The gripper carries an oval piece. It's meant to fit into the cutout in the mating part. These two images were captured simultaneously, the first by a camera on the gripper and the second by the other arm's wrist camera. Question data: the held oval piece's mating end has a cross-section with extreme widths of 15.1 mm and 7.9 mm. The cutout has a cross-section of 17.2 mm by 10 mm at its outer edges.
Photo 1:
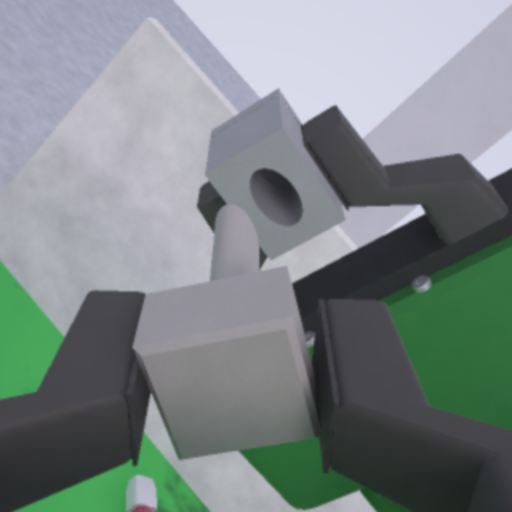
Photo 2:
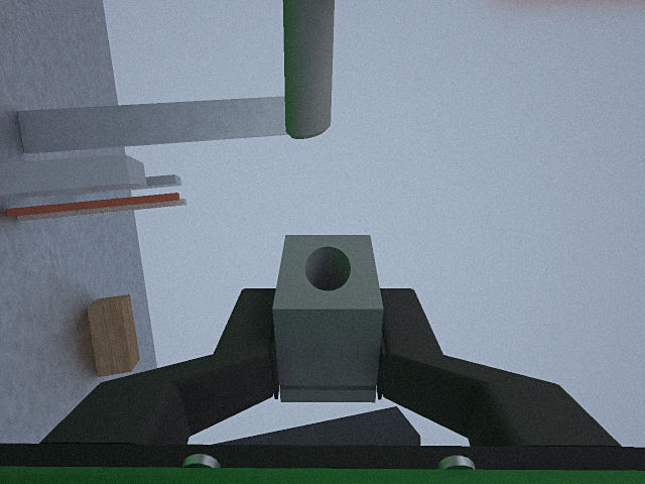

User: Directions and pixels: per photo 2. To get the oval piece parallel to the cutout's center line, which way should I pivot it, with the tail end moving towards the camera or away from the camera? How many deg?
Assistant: 2° towards
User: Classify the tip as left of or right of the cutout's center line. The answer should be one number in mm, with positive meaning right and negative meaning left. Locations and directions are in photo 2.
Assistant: -3.7
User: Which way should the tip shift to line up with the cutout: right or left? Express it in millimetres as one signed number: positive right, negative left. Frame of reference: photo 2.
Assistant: 3.7
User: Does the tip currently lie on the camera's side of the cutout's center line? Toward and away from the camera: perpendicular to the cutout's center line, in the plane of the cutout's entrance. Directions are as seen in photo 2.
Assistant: no
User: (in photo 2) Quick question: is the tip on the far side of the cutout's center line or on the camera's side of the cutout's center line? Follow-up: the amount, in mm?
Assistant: 9.7 mm to the far side
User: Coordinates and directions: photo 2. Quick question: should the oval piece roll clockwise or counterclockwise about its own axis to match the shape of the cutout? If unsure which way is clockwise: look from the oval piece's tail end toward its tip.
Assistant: counterclockwise
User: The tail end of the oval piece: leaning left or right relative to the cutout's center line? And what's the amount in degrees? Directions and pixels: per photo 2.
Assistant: 2° right
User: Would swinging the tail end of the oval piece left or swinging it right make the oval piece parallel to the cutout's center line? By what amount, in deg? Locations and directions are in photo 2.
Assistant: 2° left
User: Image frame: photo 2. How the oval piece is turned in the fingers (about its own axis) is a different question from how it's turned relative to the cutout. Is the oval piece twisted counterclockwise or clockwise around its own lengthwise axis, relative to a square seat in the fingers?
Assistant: counterclockwise
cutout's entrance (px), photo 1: [276, 198]
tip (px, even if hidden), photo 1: [237, 236]
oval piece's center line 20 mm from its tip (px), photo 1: [235, 293]
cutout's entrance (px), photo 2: [327, 266]
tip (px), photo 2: [308, 131]
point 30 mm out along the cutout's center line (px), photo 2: [327, 130]
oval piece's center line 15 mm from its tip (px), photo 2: [309, 51]
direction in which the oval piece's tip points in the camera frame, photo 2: [-0.02, 0.88, 0.48]
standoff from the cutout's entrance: 27.1 mm
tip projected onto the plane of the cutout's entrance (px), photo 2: [311, 244]
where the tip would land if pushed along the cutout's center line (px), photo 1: [239, 175]
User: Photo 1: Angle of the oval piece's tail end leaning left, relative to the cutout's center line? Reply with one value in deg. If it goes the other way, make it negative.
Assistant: 0
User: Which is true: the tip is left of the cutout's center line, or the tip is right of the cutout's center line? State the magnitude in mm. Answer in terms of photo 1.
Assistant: 8.5 mm left
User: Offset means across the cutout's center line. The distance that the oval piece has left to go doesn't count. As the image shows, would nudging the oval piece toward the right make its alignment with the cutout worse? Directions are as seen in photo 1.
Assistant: No
